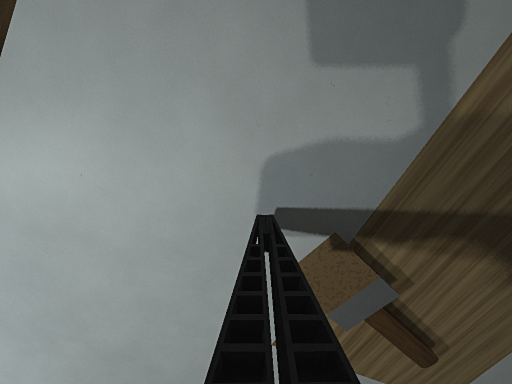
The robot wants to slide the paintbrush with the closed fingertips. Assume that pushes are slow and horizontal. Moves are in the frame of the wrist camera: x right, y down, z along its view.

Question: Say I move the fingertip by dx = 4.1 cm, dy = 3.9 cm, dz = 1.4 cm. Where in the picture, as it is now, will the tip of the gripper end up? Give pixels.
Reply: (317, 272)

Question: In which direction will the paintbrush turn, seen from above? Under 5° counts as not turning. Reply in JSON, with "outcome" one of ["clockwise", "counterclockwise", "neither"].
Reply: {"outcome": "neither"}
